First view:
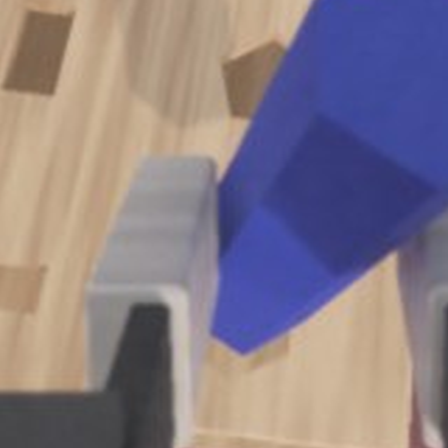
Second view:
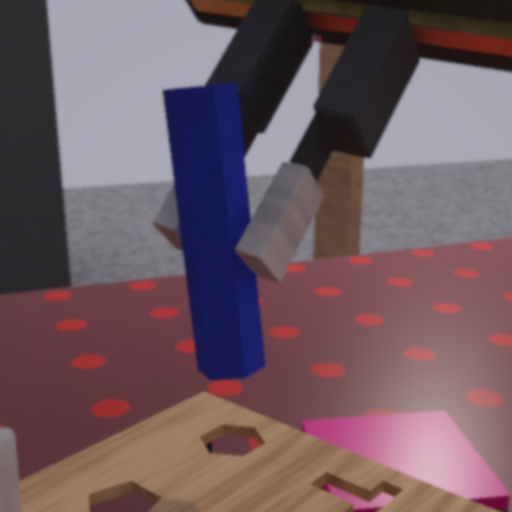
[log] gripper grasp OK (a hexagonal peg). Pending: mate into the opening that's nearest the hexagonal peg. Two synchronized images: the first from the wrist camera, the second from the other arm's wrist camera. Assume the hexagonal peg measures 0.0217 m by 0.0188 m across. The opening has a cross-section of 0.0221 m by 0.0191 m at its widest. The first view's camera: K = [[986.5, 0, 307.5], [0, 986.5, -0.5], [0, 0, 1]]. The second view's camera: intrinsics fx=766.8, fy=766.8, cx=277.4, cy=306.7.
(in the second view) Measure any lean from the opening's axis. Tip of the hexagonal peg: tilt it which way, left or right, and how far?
6° to the left
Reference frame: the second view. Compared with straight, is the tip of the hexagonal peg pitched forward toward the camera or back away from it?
The tip is pitched forward toward the camera.
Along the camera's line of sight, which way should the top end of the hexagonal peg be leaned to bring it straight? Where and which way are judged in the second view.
Toward the camera
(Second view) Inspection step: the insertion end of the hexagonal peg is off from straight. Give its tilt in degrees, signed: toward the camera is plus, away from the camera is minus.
5°
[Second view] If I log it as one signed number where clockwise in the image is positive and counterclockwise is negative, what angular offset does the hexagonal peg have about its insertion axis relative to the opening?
-6°
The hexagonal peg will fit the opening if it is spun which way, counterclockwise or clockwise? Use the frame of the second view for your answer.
clockwise
